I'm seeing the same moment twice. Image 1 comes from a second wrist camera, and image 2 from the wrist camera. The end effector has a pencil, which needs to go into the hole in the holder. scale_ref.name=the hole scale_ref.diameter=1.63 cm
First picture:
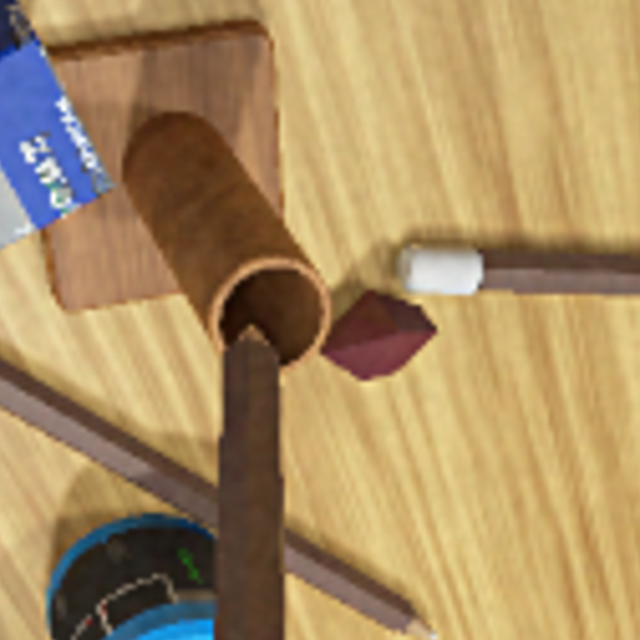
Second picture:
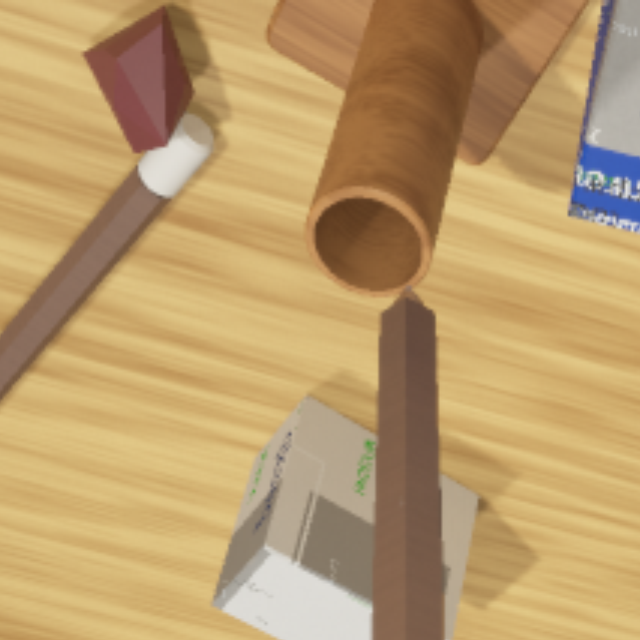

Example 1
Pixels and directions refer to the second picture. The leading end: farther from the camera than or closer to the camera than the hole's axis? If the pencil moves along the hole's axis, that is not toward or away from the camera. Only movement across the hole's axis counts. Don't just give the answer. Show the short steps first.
The second picture: leading end at [408, 288], hole at [368, 245]
The first picture: leading end at [251, 327], hole at [272, 319]
Let g be the gap along the axis, d the offset away from the second picture's camera, and s the offset to the right in the second picture
s ≈ 7.1 mm
In the second picture it looks 3.8 mm out along the axis: 0.63 g + 0.78 d - 0.02 s = 3.8
In the first picture it looks -3.0 mm across the axis (right is positive): 0.98 d + 0.22 s = -3.0
Solving: g = 12.0 mm, d = -4.7 mm
Answer: Closer
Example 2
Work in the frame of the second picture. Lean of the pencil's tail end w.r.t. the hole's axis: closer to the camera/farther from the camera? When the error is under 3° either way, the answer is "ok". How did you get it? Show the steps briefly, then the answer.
If it were straight, the pencil would be seen about 40° from end-on
It's seen about 25° from end-on
Its tail end leans 40 - 25 = 15° closer to the camera, so its leading end points farther from the camera
Answer: Closer
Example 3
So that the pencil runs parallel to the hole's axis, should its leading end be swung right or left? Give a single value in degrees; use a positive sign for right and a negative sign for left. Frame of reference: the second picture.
6
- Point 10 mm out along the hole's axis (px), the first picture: [292, 350]
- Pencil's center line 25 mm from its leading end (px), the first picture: [251, 415]
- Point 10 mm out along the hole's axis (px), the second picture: [356, 289]
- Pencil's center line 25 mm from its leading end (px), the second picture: [408, 375]
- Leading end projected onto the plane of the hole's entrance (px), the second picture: [421, 235]
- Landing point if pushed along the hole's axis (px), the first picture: [228, 289]
